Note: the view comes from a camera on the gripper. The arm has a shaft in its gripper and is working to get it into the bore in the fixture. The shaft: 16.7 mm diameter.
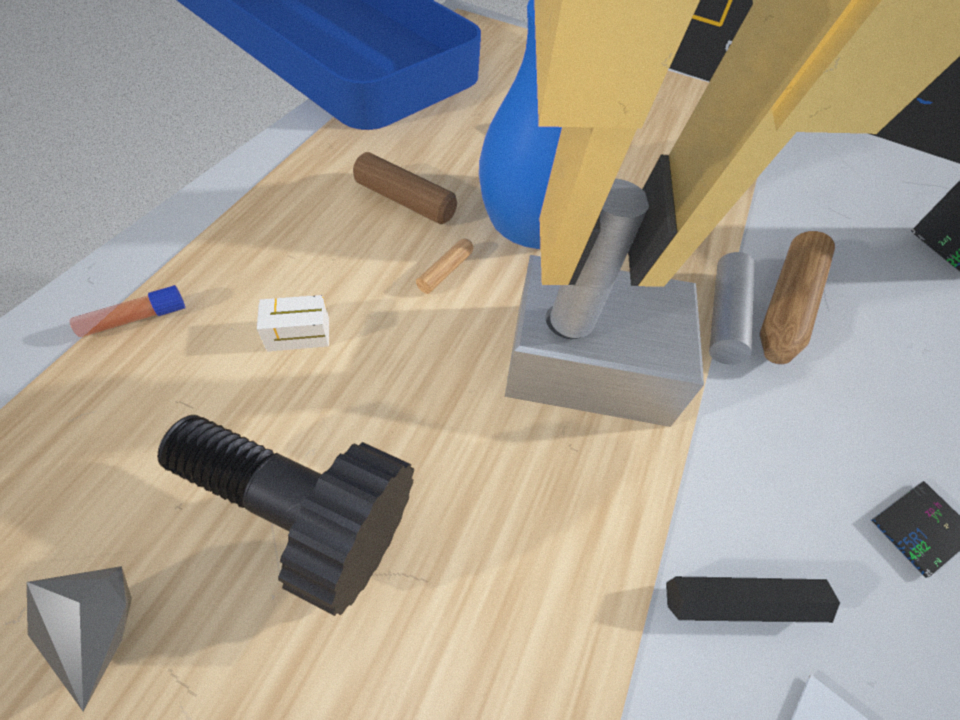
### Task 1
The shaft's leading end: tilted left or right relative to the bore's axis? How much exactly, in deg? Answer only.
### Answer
2° left
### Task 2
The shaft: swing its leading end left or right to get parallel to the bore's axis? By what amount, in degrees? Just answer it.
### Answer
2° right
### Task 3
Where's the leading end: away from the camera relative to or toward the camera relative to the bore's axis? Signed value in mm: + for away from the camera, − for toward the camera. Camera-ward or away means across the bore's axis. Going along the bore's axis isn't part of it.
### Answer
-1.8
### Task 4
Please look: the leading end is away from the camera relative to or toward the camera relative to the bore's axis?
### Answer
Toward
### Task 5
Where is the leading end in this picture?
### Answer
[572, 319]
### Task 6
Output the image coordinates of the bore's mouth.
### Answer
[568, 320]
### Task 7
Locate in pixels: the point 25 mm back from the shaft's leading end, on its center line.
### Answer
[590, 273]
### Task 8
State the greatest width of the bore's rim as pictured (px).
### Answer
47
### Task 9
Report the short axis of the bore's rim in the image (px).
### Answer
36
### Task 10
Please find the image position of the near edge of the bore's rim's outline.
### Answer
[562, 337]
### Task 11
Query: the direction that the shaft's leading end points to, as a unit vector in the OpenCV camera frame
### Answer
[-0.10, 0.55, 0.83]
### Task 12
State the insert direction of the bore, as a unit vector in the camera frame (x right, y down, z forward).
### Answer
[-0.07, 0.55, 0.83]
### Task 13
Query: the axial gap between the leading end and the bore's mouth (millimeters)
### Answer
3.0
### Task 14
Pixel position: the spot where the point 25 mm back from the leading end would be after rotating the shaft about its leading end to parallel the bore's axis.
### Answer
[588, 272]
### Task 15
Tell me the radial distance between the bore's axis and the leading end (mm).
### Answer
2.2
